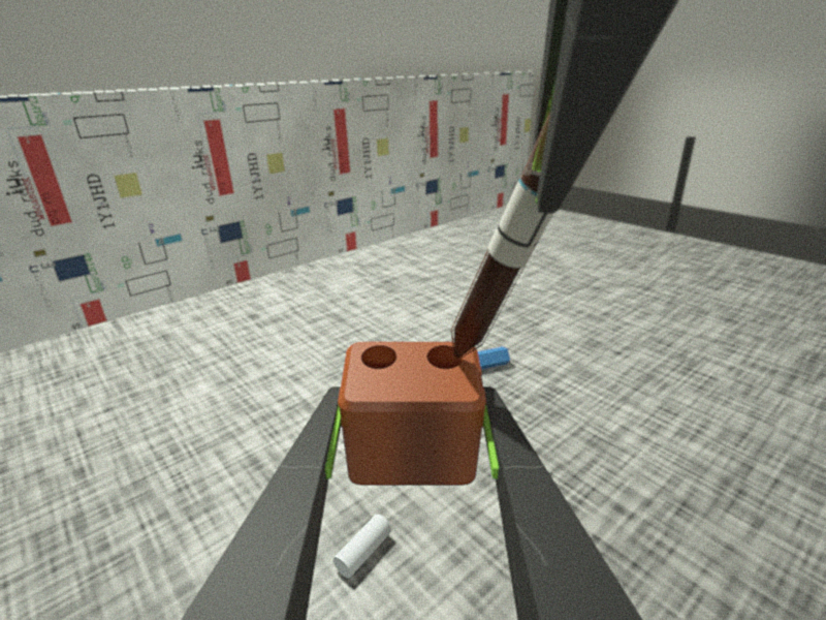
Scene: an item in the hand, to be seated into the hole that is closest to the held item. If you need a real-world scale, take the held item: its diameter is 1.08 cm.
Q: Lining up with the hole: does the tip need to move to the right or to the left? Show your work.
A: Tip at (457, 356), hole at (444, 356)
Gap along the axis ≈ 1.0 mm
Pushed straight in, it lands at (456, 358)
Its miss has a component of 12.3 px to the right
Scale that way ≈ 3.19 px/mm
Offset = 12.3 / 3.19 = 3.9 mm
Answer: Left
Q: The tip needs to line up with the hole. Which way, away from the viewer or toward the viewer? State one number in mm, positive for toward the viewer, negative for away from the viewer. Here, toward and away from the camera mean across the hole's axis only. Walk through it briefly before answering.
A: Tip at (457, 356), hole at (444, 356)
Gap along the axis ≈ 1.0 mm
Pushed straight in, it lands at (456, 358)
Its miss has a component of 1.1 px toward the viewer
Scale that way ≈ 2.13 px/mm
Offset = 1.1 / 2.13 = 0.5 mm
Answer: -0.5
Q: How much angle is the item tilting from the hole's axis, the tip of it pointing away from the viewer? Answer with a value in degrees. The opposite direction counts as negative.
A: 3
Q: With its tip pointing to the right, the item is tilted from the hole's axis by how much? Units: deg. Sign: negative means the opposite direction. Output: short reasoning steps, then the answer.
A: Tip at (457, 356)
50 mm back along its center line: (524, 221)
If it were straight, that would be at (468, 207)
The difference has a component of 56.5 px to the right
At about 4.06 px/mm, that's 56.5 / 4.06 = 13.9 mm
Its back end leans asin(13.9 / 50) = 16° that way, so its tip points to the left
Answer: -16
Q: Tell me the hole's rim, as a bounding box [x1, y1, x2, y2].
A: [426, 345, 462, 369]
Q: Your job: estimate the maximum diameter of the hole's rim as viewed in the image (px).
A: 36
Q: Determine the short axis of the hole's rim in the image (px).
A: 24
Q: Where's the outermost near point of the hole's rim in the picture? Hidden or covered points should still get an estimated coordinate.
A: (443, 369)
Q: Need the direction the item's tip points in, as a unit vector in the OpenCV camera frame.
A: [-0.27, 0.72, 0.64]
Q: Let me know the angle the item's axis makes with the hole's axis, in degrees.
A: 16
